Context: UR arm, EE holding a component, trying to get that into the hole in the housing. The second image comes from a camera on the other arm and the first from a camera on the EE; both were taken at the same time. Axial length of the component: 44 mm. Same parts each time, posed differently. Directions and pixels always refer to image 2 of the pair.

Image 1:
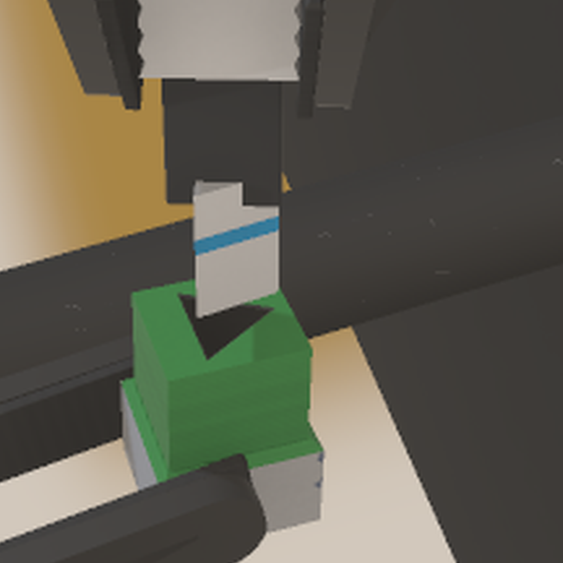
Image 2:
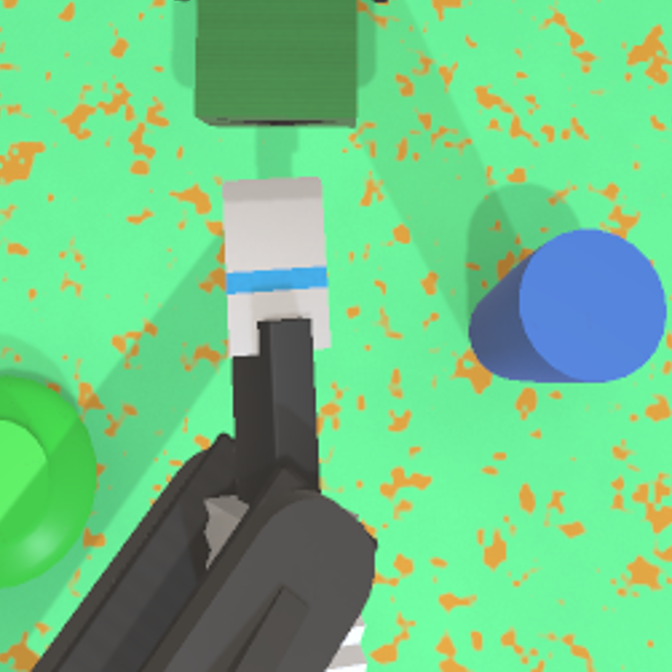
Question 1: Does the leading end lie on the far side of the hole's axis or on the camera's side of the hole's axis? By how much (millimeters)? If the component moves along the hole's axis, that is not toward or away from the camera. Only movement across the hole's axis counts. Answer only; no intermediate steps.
0 mm
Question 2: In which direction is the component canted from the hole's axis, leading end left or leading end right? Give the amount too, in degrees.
4° left
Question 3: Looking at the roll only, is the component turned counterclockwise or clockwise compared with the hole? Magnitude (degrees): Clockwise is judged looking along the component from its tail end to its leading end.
22° clockwise
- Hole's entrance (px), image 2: (279, 122)
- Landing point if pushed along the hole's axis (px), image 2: (263, 122)

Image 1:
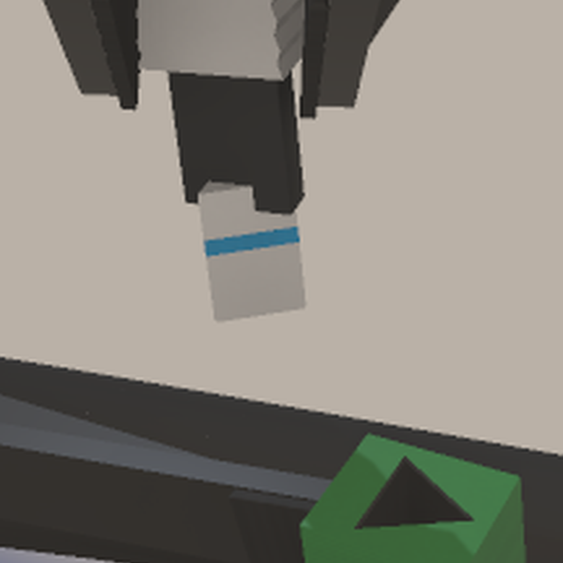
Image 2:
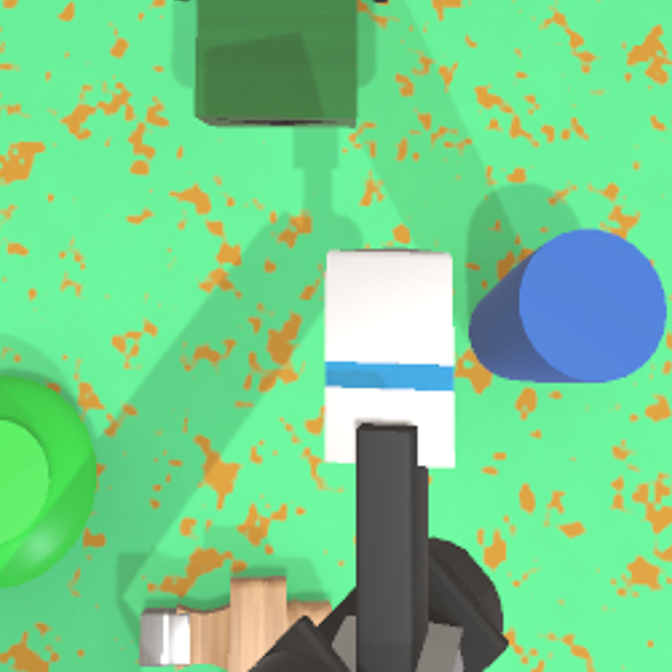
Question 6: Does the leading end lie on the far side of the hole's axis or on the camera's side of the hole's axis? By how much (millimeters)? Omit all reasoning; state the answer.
23 mm to the camera's side
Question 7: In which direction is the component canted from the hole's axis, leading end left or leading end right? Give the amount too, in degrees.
0°
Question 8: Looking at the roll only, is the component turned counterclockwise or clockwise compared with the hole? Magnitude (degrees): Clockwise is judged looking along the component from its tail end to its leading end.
8° counterclockwise
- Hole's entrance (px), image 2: (279, 122)
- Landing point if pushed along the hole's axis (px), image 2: (392, 107)

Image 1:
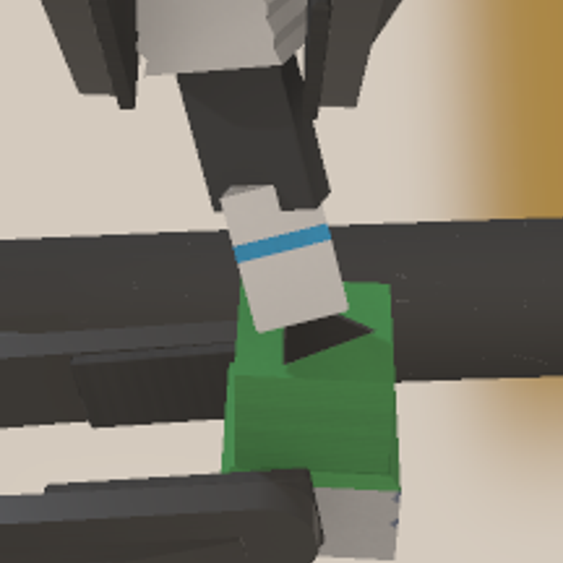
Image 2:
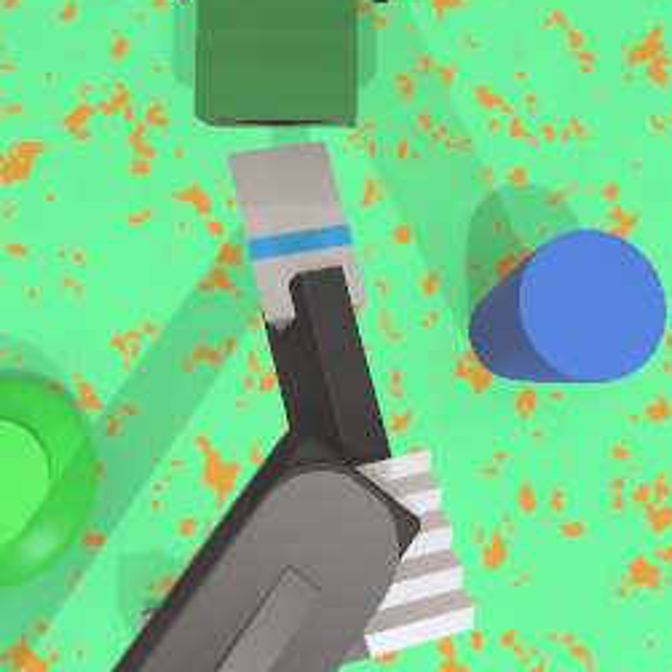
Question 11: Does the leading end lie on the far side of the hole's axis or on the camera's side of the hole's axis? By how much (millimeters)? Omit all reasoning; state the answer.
2 mm to the camera's side
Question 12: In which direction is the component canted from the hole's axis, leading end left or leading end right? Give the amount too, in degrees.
14° left
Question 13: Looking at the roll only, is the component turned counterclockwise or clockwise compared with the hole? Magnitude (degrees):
21° clockwise
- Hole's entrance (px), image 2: (279, 122)
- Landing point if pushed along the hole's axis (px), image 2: (268, 121)

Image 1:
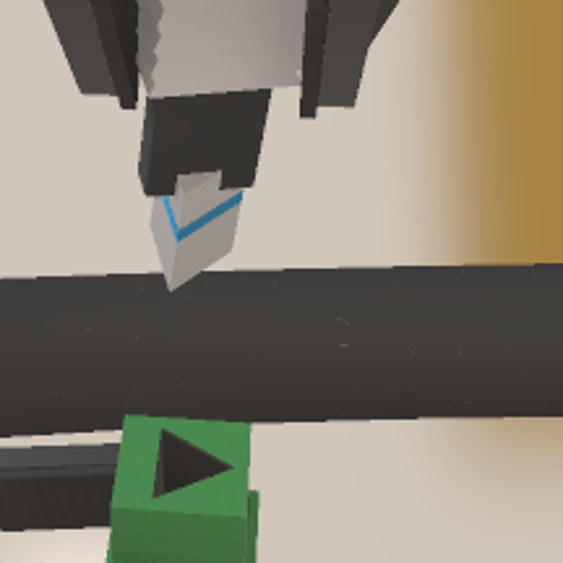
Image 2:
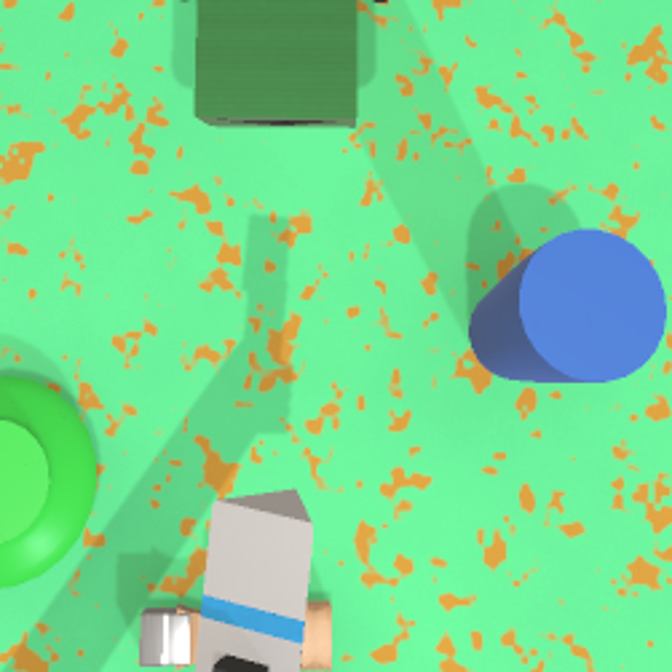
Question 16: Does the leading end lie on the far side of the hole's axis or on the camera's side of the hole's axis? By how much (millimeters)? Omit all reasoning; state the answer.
0 mm
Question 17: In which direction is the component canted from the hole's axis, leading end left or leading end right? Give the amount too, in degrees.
5° right
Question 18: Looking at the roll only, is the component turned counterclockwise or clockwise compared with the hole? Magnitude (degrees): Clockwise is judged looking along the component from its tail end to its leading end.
19° counterclockwise
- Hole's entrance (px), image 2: (279, 122)
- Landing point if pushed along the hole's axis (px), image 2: (280, 122)

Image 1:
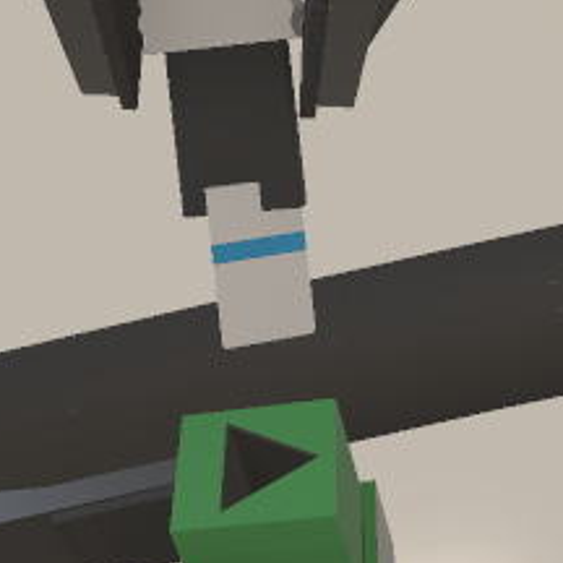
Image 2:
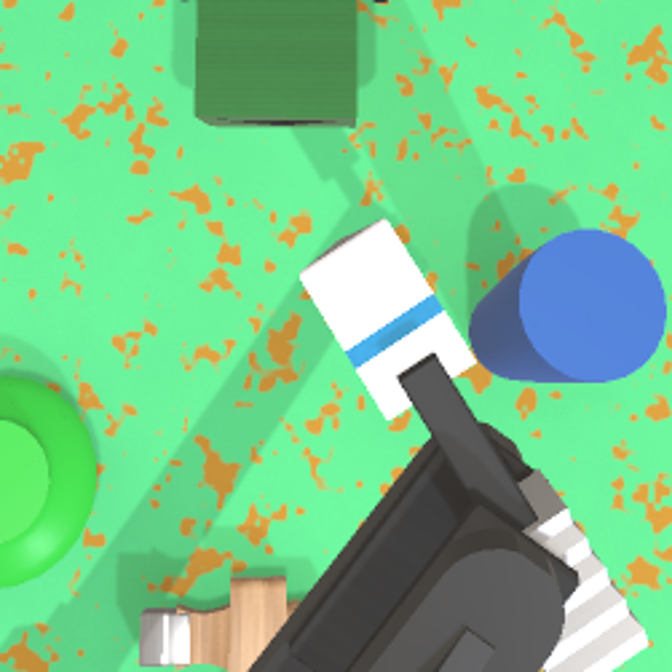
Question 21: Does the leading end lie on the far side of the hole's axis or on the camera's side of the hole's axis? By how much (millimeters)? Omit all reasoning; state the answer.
3 mm to the far side
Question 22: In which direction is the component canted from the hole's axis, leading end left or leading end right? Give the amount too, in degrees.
33° left
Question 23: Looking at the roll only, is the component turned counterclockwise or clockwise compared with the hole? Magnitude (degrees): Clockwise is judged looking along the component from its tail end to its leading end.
1° clockwise
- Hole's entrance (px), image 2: (279, 122)
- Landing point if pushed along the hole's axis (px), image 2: (341, 124)
